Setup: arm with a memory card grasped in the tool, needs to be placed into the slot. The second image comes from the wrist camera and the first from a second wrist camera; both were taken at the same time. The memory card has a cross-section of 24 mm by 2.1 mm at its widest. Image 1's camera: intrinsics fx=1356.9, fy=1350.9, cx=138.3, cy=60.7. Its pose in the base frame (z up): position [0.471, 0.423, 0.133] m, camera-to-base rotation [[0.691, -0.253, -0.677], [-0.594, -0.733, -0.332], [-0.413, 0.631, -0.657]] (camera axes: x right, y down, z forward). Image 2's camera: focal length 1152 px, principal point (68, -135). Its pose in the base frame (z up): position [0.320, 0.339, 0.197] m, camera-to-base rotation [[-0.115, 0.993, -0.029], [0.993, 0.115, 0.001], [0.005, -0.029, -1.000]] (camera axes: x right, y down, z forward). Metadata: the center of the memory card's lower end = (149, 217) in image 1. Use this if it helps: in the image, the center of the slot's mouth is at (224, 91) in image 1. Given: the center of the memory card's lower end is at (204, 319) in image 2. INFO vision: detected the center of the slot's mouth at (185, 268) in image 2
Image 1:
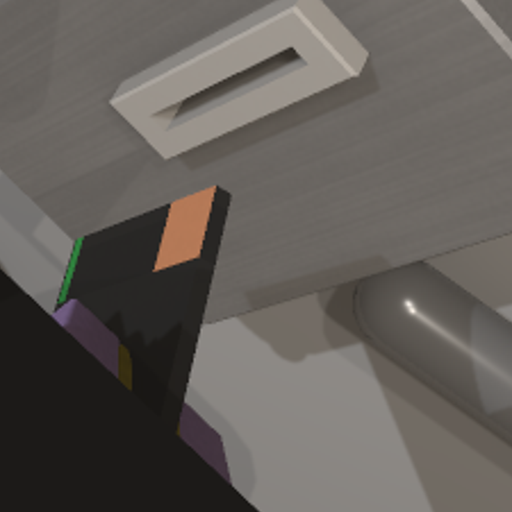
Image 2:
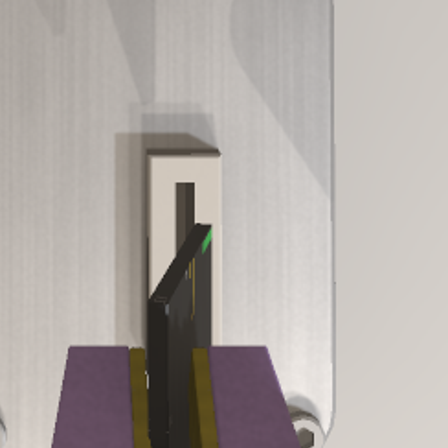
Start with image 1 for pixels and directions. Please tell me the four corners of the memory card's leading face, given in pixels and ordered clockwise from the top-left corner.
(75, 238), (216, 183), (232, 193), (90, 246)

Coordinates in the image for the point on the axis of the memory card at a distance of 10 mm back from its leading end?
(126, 302)

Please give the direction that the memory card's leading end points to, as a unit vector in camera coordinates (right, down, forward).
[0.24, -0.80, 0.55]

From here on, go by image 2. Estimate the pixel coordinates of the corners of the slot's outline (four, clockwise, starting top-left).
(175, 182), (194, 182), (195, 355), (175, 355)

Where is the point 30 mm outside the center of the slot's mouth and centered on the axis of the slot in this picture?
(212, 349)

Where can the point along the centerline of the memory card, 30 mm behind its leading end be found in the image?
(161, 416)

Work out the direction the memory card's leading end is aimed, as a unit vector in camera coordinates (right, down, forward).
[0.26, 0.05, 0.96]

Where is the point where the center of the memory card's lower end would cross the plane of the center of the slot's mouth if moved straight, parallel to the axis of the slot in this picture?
(186, 267)

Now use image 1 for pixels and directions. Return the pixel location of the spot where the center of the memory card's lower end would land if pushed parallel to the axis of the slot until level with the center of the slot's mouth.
(222, 91)

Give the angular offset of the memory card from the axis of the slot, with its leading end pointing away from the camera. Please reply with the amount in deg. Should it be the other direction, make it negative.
-8

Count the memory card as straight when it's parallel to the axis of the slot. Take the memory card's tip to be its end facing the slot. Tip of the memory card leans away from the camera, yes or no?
No

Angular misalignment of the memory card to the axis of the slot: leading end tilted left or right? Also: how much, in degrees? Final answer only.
left, 13°

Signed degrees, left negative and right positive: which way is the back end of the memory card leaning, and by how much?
+13°

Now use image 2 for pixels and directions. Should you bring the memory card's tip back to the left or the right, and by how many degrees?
The left, 14°

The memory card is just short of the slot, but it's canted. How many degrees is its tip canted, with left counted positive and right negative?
-14°
